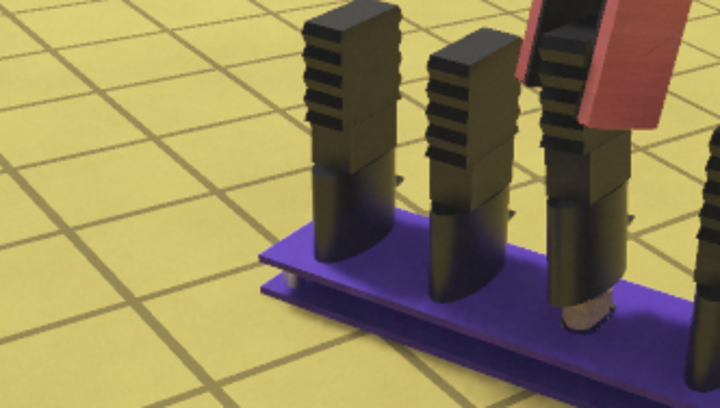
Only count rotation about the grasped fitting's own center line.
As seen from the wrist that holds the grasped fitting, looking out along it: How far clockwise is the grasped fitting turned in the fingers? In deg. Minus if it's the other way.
-28

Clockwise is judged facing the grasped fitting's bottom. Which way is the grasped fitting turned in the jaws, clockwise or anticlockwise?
Clockwise

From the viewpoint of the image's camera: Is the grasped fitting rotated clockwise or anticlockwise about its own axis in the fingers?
Anticlockwise

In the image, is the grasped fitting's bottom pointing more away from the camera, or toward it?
Away
